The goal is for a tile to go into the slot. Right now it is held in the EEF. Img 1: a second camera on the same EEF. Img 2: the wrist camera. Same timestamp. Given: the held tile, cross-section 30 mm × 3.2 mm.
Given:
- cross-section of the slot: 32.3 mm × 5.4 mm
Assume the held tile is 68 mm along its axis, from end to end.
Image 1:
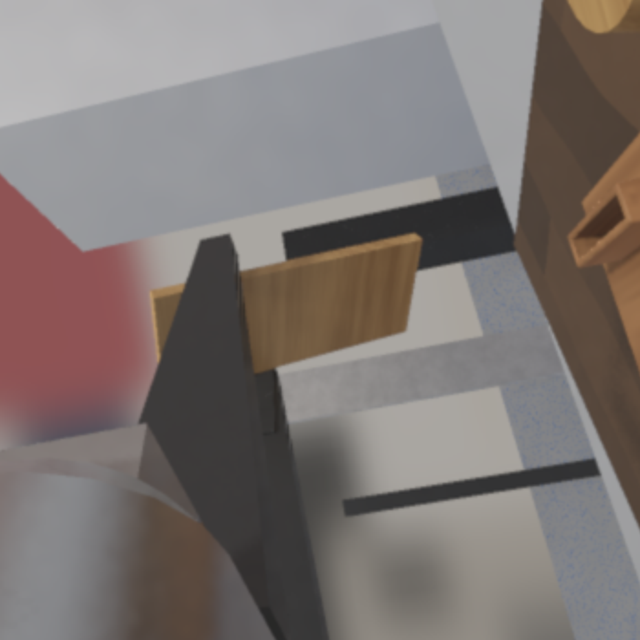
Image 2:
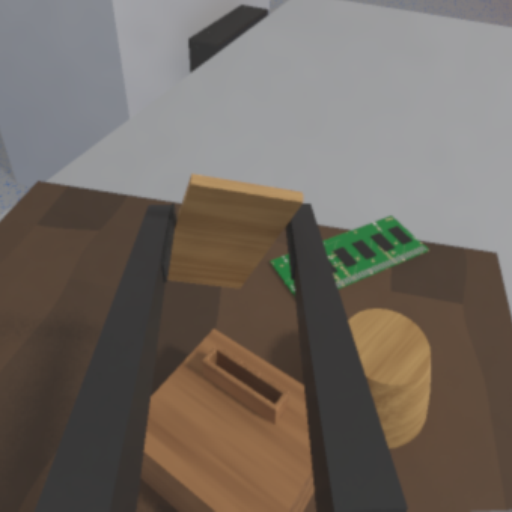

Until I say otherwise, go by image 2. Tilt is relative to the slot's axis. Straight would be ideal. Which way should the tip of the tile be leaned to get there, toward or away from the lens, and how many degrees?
Toward the lens, 22°
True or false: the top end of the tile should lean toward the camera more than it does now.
False
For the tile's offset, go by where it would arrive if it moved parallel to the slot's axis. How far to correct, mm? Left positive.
-15.4 mm
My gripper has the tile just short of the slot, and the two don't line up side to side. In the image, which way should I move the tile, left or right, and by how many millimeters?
Right, 15.4 mm
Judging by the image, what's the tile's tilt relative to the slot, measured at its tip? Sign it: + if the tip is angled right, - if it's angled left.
-13°
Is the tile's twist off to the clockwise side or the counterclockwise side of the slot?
counterclockwise
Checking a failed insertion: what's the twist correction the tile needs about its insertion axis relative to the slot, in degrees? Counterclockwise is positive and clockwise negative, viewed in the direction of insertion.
-37°
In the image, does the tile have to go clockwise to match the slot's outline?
Yes.
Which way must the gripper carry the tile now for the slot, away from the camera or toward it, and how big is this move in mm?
Toward the camera, 13.5 mm.
